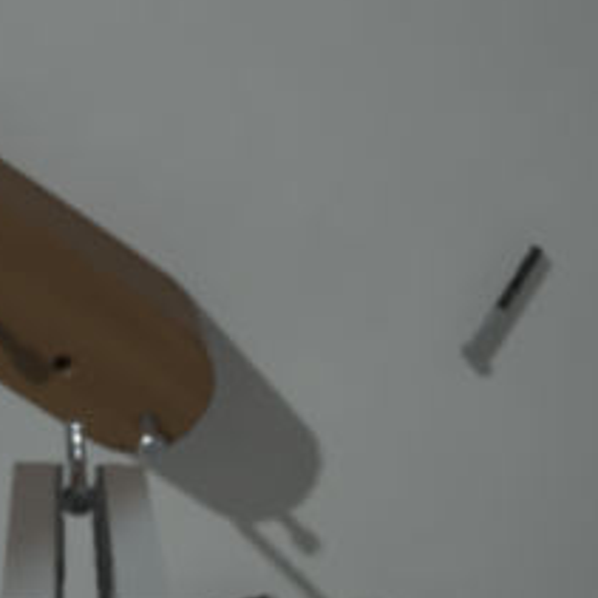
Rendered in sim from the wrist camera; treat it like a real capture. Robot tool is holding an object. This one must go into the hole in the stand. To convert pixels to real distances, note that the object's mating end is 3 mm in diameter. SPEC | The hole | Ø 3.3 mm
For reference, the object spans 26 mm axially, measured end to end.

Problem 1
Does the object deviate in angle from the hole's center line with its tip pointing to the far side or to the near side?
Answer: Far side
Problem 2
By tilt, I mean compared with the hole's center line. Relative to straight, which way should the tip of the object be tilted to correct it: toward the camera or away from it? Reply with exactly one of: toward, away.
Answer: toward
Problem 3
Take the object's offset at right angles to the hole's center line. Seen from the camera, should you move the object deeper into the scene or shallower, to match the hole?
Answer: Shallower
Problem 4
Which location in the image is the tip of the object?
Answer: [74, 427]
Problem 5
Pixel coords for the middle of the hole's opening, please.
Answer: [62, 365]
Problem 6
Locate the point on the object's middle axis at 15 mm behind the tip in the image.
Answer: [77, 467]
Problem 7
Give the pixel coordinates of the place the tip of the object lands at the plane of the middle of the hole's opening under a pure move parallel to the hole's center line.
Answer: [74, 407]
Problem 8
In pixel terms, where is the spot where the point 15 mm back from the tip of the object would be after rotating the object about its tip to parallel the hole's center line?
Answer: [76, 476]
